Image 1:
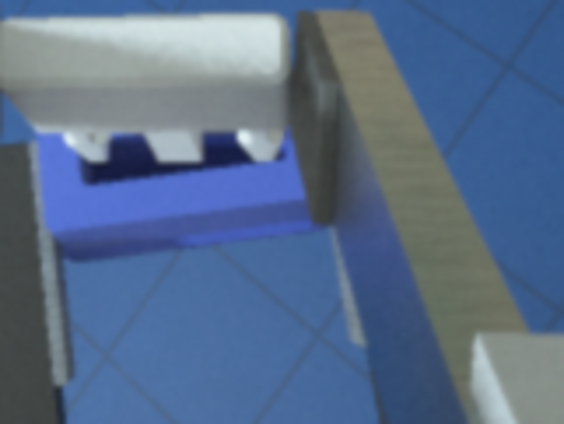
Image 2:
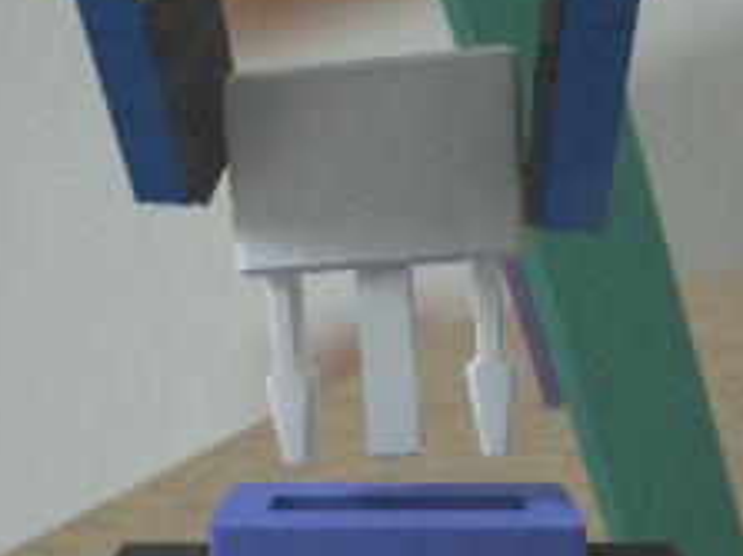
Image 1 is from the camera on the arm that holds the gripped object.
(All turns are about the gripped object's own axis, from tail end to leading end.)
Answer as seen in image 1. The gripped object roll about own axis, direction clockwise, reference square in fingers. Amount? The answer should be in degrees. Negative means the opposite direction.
0.2
